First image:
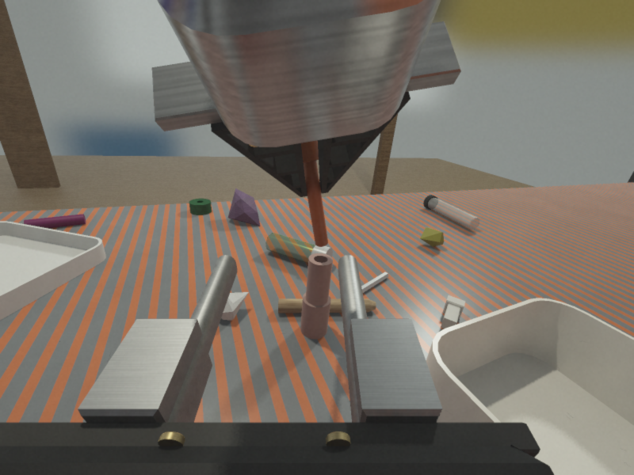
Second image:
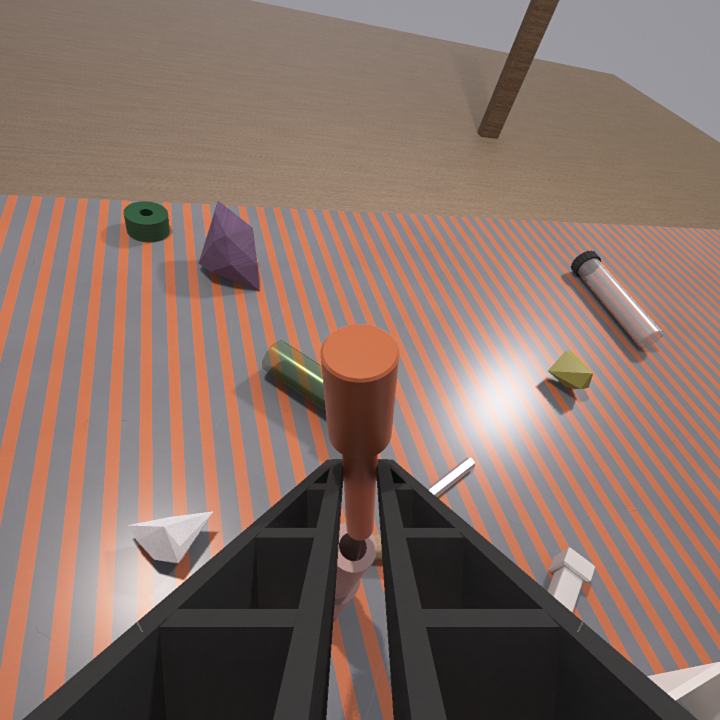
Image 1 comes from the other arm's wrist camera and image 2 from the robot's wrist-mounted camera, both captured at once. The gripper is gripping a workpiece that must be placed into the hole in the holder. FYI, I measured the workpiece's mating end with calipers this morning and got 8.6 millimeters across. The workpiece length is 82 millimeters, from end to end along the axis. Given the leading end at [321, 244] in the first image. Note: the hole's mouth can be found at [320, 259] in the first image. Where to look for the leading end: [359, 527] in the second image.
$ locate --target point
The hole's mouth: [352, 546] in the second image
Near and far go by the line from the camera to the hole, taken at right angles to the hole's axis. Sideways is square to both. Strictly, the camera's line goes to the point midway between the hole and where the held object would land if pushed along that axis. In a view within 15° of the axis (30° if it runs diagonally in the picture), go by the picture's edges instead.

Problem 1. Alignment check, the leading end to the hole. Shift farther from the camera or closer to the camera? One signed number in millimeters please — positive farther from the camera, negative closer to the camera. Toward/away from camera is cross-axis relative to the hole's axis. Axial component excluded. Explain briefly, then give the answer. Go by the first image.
The first image: leading end at [321, 244], hole at [320, 259]
The second image: leading end at [359, 527], hole at [352, 546]
Let g be the gap along the axis, d the offset away from the first image's camera, and s the offset to the right in the first image
s ≈ -0.2 mm
In the first image it looks 9.5 mm out along the axis: 0.87 g + 0.5 d = 9.5
In the second image it looks 5.7 mm out along the axis: 0.38 g + 0.86 d + 0.34 s = 5.7
Solving: g = 9.5 mm, d = 2.5 mm
Answer: -2.5
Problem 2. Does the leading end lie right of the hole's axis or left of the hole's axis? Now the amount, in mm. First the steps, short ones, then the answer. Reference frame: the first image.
Leading end at [321, 244], hole at [320, 259]
Gap along the axis ≈ 9.5 mm
Pushed straight in, it lands at [320, 257]
Its miss has a component of 0.3 px left
Scale that way ≈ 1.51 px/mm
Offset = 0.3 / 1.51 = 0.2 mm
Answer: left, 0.2 mm
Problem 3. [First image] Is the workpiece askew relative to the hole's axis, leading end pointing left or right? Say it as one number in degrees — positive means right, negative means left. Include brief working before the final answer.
Leading end at [321, 244]
50 mm back along its center line: [310, 168]
If it were straight, that would be at [329, 167]
The difference has a component of 19.2 px left
At about 1.74 px/mm, that's 19.2 / 1.74 = 11.0 mm
Its top leans asin(11.0 / 50) = 13° that way, so its leading end points right
Answer: 13
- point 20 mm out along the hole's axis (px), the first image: [323, 231]
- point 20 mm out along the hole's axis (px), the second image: [367, 522]
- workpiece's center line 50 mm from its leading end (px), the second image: [359, 443]
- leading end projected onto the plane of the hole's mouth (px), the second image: [353, 538]
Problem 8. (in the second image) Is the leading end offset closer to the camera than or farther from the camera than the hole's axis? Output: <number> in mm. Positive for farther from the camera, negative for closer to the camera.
2.2
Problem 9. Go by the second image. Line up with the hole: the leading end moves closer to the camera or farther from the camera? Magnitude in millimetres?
closer, 2.2 mm
